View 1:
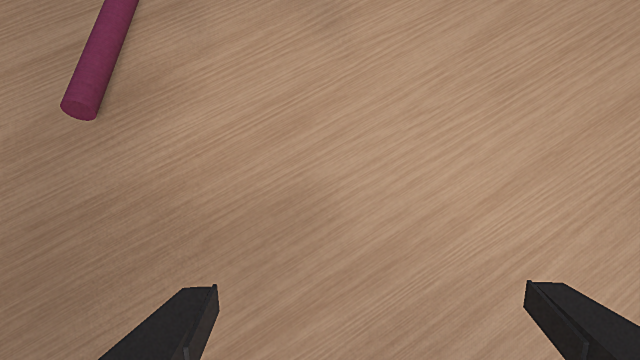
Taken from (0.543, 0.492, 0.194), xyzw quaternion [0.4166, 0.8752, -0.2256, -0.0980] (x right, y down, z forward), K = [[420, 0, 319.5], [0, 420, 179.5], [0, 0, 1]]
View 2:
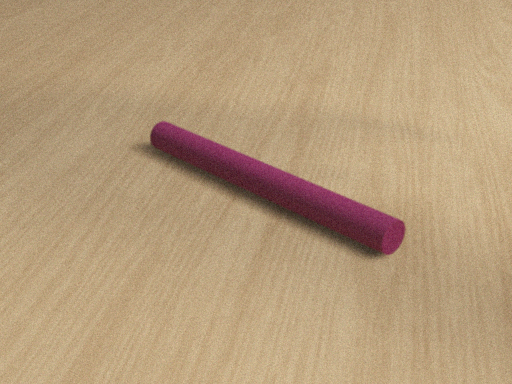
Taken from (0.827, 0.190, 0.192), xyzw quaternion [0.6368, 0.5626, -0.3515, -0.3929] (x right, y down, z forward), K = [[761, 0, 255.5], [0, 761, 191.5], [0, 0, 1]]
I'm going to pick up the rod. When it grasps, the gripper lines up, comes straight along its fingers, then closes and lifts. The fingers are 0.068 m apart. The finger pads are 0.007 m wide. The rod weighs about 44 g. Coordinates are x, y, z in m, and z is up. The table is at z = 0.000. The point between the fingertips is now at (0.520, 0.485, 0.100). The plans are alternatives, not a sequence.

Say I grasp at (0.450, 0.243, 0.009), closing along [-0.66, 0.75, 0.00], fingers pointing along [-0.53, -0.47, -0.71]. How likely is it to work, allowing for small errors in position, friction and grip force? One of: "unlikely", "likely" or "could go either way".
likely

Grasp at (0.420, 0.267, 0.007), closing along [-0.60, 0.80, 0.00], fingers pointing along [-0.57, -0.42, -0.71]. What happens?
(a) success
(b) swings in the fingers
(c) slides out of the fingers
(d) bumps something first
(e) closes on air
d

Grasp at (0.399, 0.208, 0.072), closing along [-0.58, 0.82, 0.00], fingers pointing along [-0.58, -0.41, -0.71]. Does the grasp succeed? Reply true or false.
false

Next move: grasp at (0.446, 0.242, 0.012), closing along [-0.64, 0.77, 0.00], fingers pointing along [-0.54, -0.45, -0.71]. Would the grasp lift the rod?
Yes

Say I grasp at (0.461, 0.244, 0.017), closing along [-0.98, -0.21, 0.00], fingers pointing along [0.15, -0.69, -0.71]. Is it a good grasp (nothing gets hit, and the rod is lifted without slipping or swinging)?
No.

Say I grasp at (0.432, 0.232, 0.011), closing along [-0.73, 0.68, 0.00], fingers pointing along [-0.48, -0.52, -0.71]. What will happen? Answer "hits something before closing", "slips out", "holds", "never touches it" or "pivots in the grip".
holds

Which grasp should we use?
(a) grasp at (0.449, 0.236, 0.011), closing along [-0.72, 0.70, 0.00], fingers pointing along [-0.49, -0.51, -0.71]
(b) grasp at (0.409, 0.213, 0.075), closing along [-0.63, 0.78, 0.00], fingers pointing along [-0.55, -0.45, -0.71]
(a)

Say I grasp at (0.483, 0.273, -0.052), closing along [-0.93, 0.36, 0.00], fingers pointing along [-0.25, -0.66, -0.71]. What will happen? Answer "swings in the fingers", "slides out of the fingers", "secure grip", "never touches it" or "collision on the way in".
collision on the way in

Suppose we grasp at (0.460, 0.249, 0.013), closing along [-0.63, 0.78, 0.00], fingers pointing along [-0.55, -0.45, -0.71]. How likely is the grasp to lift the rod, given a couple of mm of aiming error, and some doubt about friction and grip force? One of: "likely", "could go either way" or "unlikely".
could go either way
